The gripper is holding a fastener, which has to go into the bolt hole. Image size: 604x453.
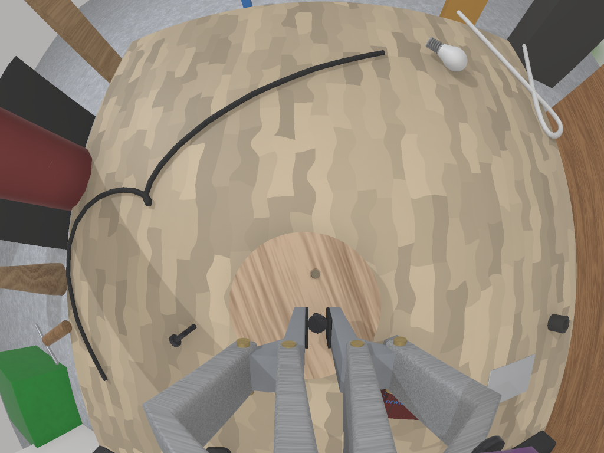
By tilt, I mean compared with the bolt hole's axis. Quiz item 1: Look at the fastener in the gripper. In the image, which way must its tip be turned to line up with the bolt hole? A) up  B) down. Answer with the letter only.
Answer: A
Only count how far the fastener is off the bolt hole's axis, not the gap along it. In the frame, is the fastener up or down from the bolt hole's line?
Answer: It's down from the line in the frame.
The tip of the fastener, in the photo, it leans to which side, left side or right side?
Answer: left
